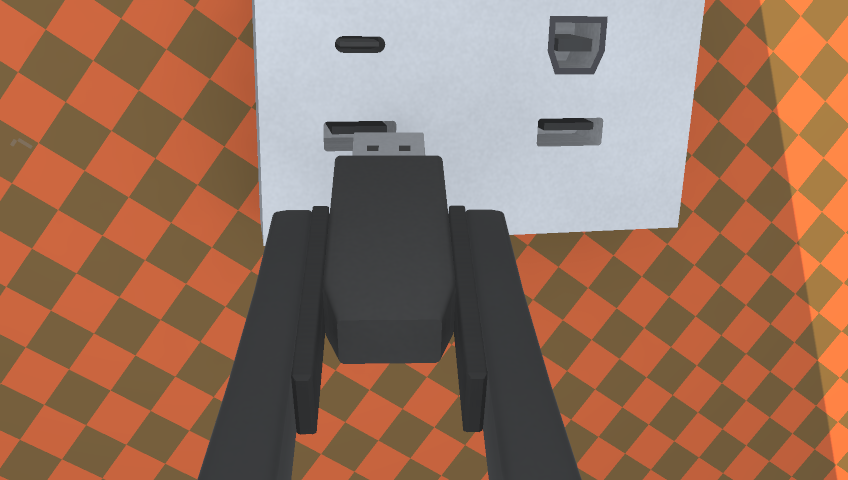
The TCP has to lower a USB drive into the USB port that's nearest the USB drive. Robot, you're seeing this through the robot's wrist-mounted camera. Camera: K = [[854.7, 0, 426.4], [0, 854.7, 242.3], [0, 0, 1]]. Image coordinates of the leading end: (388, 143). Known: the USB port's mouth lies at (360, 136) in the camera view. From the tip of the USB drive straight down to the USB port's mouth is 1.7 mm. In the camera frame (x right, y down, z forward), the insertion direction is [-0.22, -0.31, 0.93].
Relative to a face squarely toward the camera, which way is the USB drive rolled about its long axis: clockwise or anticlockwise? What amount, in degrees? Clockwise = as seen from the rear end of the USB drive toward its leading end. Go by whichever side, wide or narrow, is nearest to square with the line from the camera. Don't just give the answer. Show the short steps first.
Across its leading end, its midline runs from (354, 143) to (423, 143)
Square to the camera, that would run from (354, 143) to (423, 143)
So it's rolled about 0°
=> 0 degrees
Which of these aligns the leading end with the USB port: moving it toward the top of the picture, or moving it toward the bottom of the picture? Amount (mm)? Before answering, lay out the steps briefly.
Leading end at (388, 143), USB port at (360, 136)
Gap along the axis ≈ 1.7 mm
Pushed straight in, it lands at (387, 141)
Its miss has a component of 6.4 px toward the bottom of the picture
Scale that way ≈ 5.67 px/mm
Offset = 6.4 / 5.67 = 1.1 mm
=> up, 1.1 mm
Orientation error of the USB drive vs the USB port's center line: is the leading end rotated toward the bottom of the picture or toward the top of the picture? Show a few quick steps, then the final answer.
Leading end at (388, 143)
50 mm back along its center line: (389, 338)
If it were straight, that would be at (462, 227)
The difference has a component of 114.6 px toward the bottom of the picture
At about 7.64 px/mm, that's 114.6 / 7.64 = 15.0 mm
Its rear end leans asin(15.0 / 50) = 17° that way, so its leading end points toward the top of the picture
=> up
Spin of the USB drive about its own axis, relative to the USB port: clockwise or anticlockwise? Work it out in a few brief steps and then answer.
Across its leading end, its midline runs from (354, 143) to (423, 143)
Matched to the USB port, that would run from (354, 141) to (423, 144)
So it's rolled about 2° anticlockwise
=> anticlockwise
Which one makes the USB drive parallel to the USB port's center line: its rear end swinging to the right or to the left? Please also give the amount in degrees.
right, 10 degrees
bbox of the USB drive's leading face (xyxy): [353, 131, 423, 154]
